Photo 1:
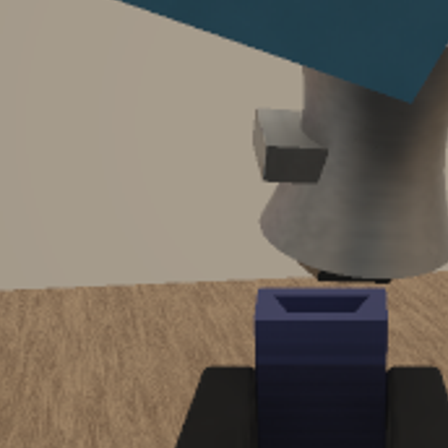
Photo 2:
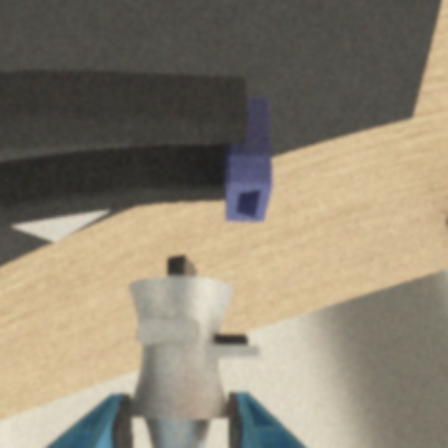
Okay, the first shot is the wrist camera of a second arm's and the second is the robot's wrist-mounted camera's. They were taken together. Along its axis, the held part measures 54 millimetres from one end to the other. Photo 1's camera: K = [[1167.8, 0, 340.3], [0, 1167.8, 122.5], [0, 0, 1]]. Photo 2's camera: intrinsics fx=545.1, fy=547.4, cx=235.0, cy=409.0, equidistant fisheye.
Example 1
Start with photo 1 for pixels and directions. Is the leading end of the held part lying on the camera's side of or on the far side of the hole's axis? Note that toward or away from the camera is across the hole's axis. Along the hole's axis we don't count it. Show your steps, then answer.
Photo 1: tip at (351, 273), hole at (321, 303)
Photo 2: tip at (181, 261), hole at (247, 203)
Let g be the gap along the axis, d the offset away from photo 1's camera, and s the offset to the right in photo 1
s ≈ 4.0 mm
In photo 1 it looks 3.7 mm out along the axis: 0.86 g + 0.5 d - 0.01 s = 3.7
In photo 2 it looks -14.8 mm across the axis (right is positive): 1.0 d - 0.08 s = -14.8
Solving: g = 12.8 mm, d = -14.5 mm
Answer: Camera's side
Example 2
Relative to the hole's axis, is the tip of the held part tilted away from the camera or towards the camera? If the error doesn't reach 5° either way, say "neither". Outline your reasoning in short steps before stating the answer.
If it were straight, the held part would be seen about 61° from end-on
It's seen about 61° from end-on
Its rear end leans 61 - 61 = 0°
Answer: neither
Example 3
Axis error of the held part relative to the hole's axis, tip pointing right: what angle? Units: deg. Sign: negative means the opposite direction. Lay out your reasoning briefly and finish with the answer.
Tip at (351, 273)
20 mm back along its center line: (374, 128)
If it were straight, that would be at (351, 126)
The difference has a component of 23.1 px right
At about 8.36 px/mm, that's 23.1 / 8.36 = 2.8 mm
Its rear end leans asin(2.8 / 20) = 8° that way, so its tip points left
Answer: -8
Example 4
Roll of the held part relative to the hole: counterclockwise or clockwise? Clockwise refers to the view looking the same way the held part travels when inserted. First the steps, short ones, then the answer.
Across its tip, its midline runs from (303, 272) to (398, 275)
Matched to the hole, that would run from (302, 267) to (399, 279)
So it's rolled about 10° counterclockwise
Answer: Counterclockwise
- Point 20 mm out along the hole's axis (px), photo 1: (320, 174)
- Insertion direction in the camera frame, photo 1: [0.00, 0.93, 0.37]
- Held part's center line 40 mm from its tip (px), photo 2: (179, 442)
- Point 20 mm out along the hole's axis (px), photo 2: (248, 286)
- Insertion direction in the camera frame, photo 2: [0.00, -0.99, 0.12]
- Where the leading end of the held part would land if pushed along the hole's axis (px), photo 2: (183, 211)
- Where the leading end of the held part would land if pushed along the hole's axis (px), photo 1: (350, 360)
